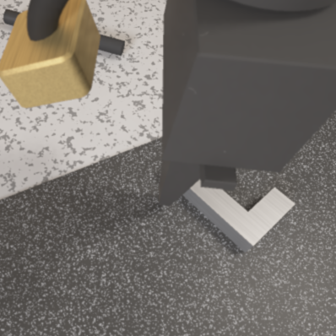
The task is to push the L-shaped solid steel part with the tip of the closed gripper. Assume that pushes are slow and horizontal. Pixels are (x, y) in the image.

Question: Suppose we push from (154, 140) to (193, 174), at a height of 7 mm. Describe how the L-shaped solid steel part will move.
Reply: It slides along with almost no turn.
